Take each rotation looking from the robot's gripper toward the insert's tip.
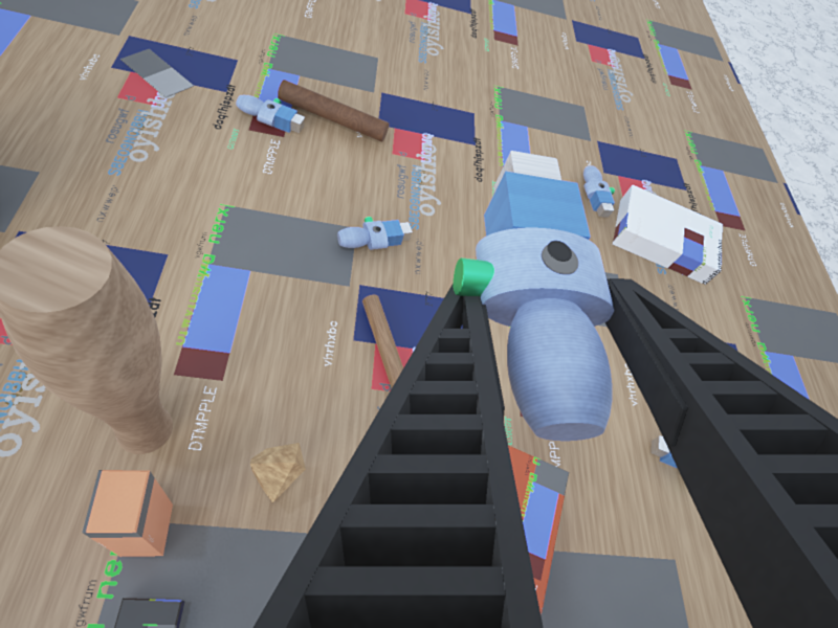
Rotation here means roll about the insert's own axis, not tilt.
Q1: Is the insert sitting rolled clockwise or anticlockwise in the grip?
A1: Clockwise
